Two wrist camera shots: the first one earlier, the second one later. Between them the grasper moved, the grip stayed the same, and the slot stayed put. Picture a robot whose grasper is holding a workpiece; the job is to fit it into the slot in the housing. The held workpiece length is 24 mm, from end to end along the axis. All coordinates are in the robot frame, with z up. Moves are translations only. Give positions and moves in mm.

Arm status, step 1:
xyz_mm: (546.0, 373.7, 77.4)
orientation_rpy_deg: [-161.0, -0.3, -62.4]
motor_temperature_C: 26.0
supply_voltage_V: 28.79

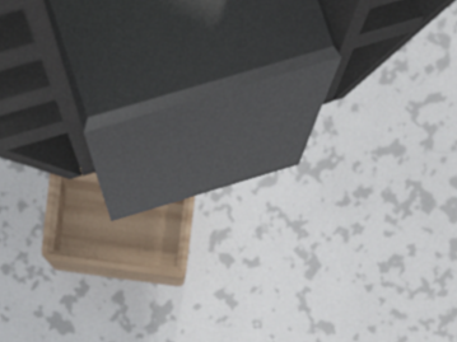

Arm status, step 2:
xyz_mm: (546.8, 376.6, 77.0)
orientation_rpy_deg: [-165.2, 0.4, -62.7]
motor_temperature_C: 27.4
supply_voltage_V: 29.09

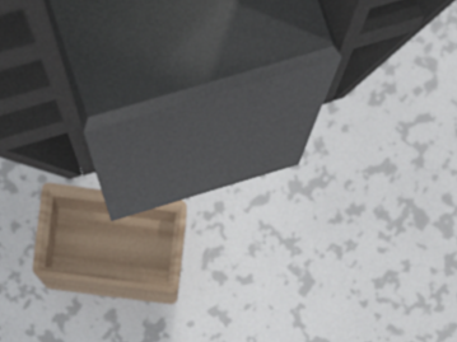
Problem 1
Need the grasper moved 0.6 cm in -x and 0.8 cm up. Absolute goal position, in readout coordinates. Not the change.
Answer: (540.8, 376.6, 85.0)
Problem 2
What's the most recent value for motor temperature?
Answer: 27.4 C
